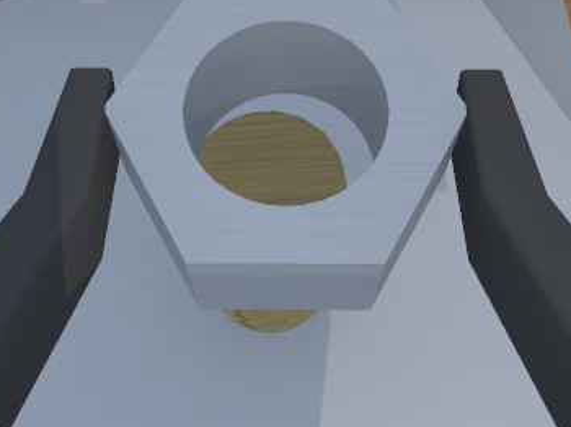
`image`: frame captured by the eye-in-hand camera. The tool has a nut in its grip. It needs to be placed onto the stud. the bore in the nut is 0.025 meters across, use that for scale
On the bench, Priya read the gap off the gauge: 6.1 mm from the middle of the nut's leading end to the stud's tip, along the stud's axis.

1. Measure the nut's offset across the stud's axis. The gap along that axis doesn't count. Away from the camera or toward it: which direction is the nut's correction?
Away from the camera.

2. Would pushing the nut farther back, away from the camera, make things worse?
No

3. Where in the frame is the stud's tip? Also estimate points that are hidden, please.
[266, 180]

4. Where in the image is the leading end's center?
[285, 172]

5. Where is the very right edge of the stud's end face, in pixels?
[341, 178]

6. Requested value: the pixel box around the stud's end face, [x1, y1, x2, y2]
[192, 113, 341, 252]

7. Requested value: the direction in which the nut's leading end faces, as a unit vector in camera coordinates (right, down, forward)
[0.00, 0.48, 0.88]

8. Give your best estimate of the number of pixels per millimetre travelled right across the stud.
6.9

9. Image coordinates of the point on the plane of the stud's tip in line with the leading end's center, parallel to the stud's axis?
[285, 189]

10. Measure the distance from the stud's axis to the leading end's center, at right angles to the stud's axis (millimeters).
3
